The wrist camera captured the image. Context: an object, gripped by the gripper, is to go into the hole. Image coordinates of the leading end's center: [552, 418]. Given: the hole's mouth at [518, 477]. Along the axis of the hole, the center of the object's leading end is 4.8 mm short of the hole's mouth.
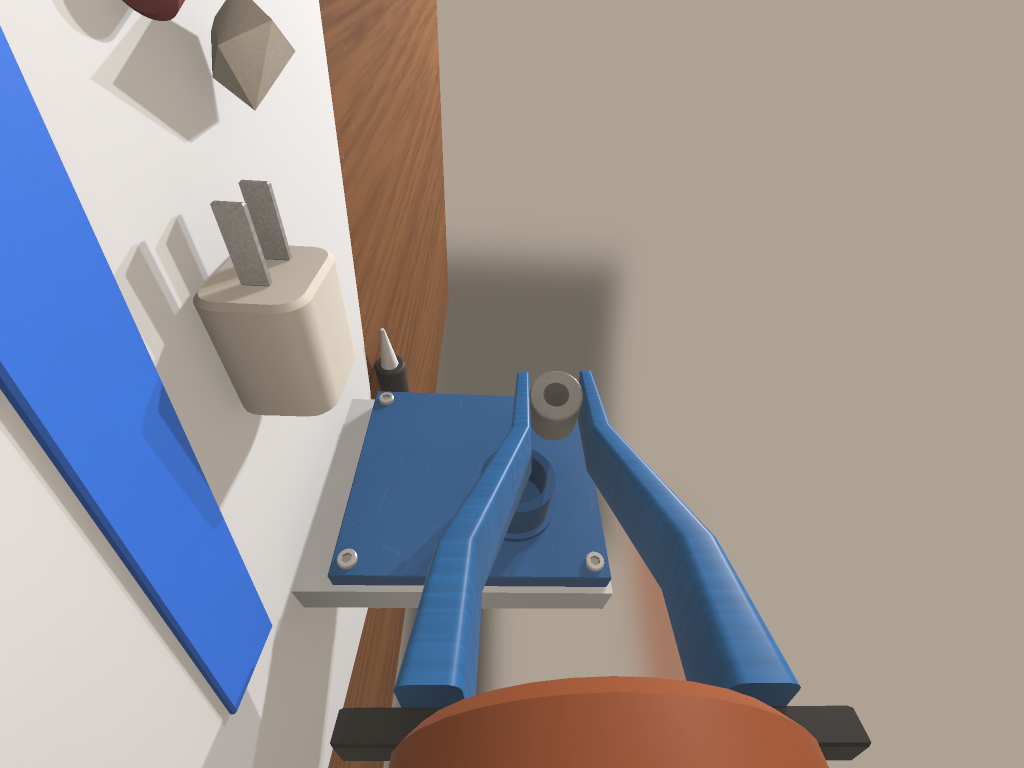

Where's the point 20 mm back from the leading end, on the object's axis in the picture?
[555, 399]
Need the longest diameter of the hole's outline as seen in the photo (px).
57 px
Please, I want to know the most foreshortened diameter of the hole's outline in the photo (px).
49 px
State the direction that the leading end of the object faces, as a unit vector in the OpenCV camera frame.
[0.03, 0.40, 0.91]
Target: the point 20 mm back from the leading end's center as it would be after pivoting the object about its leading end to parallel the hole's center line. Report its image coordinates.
[560, 382]
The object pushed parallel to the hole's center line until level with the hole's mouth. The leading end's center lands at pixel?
[551, 425]
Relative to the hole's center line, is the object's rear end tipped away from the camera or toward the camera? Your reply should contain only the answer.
toward
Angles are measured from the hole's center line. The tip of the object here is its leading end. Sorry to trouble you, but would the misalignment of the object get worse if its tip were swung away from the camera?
Yes
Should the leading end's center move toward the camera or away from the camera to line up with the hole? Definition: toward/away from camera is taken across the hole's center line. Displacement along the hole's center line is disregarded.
toward
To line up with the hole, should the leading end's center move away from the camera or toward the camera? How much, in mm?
toward, 27 mm
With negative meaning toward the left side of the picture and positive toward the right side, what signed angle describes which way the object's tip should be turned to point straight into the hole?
-2°
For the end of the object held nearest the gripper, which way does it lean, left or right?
left
